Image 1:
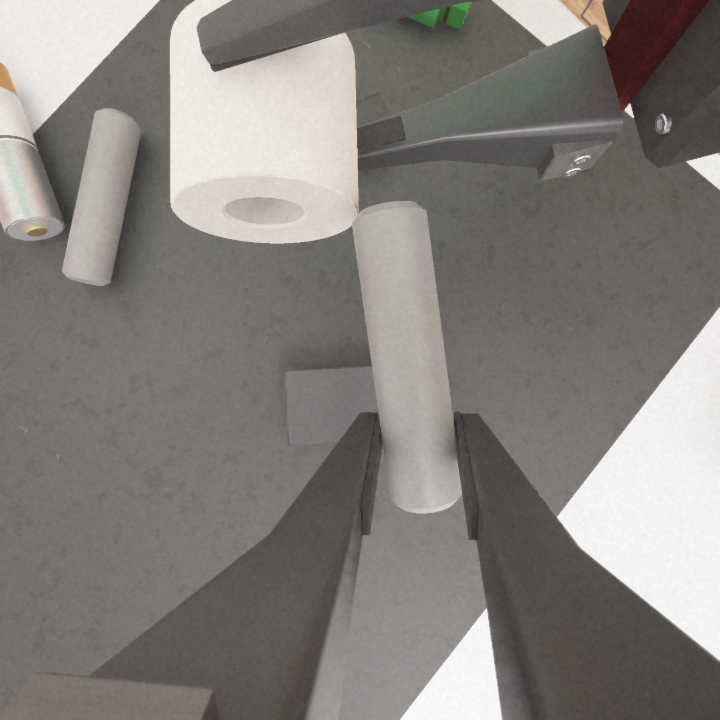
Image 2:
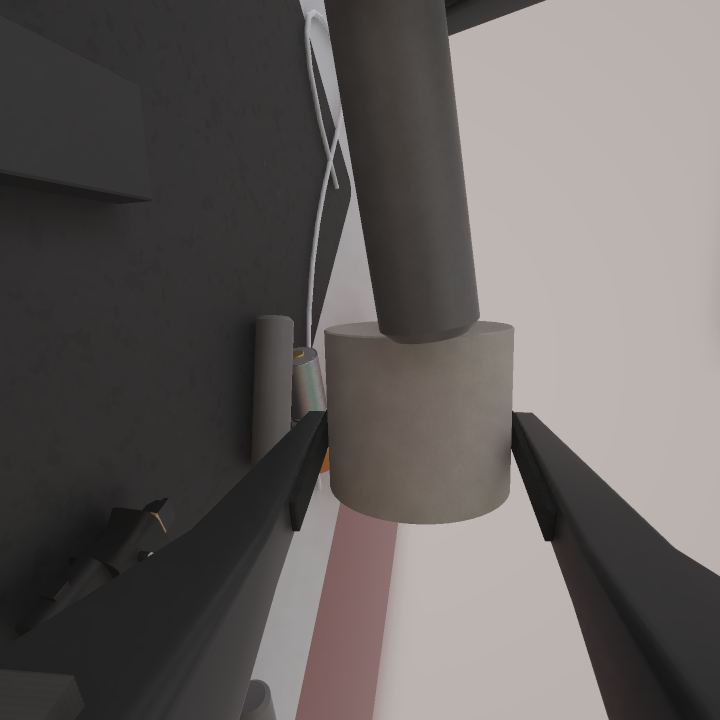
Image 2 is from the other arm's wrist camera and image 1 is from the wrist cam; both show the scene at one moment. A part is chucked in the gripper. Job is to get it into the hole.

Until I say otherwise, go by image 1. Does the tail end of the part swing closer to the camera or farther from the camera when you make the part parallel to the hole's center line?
closer

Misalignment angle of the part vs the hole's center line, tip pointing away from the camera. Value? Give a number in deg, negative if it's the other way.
-7

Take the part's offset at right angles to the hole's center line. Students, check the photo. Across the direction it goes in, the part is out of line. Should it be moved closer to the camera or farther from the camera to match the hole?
Farther

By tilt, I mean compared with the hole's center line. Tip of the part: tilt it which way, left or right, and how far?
7° to the right

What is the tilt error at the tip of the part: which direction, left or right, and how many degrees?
Left, 7°

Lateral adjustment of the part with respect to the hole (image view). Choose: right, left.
Left

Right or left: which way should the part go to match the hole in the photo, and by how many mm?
Left, 28.8 mm
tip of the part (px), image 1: (387, 209)
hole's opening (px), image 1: (265, 214)
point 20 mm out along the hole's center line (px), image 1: (266, 296)
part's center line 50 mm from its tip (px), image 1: (416, 421)
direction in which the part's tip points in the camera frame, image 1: [-0.14, -0.99, -0.07]
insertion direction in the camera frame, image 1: [-0.02, -1.00, 0.05]
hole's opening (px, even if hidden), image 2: (422, 326)
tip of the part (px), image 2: (430, 333)
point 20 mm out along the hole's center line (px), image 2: (422, 239)
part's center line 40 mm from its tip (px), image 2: (394, 81)
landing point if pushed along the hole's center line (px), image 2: (430, 341)
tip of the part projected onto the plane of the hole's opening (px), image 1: (387, 204)

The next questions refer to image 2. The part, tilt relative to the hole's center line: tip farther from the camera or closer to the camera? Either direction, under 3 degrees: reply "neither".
farther

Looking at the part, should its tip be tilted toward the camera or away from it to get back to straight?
toward

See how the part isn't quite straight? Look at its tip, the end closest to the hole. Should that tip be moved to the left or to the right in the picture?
Left

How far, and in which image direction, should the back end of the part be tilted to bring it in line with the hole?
8° to the right
